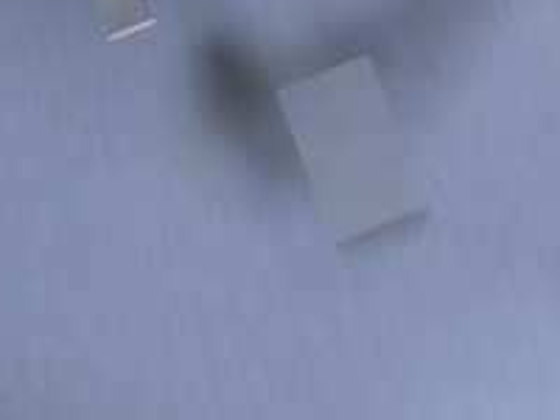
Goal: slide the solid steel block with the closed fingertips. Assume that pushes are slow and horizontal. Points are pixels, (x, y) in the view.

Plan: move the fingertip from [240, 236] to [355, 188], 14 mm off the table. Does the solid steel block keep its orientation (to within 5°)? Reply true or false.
false
